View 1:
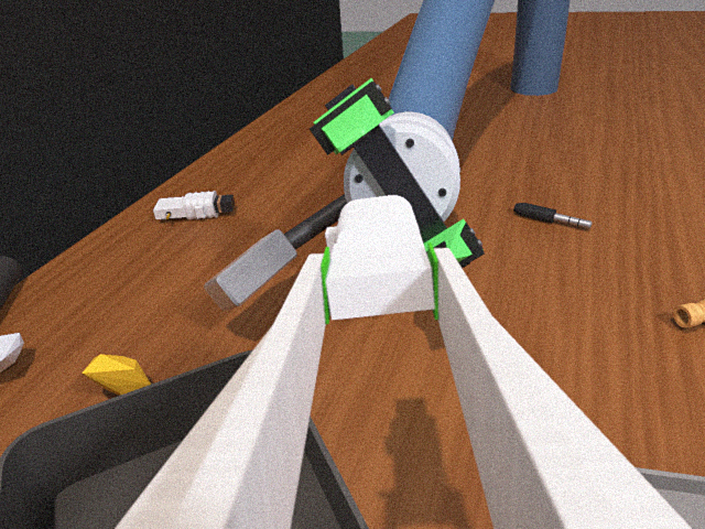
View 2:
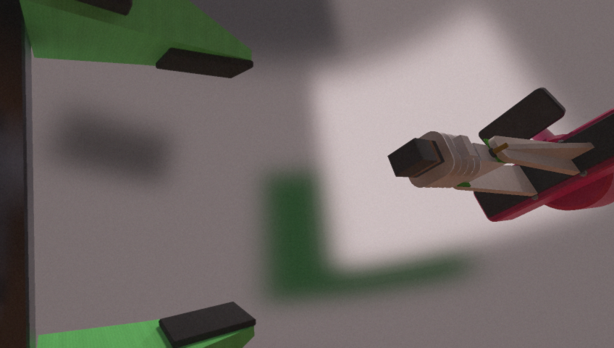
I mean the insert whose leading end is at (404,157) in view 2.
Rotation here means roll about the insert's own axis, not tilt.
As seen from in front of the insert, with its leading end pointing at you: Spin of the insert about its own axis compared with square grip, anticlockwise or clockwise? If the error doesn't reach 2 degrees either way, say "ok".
Clockwise
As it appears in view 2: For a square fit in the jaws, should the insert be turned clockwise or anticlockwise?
Anticlockwise
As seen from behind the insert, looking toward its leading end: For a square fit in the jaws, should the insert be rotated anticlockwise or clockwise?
Clockwise
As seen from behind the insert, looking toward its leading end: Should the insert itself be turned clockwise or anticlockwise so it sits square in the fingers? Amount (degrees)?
Clockwise, 4.2 degrees
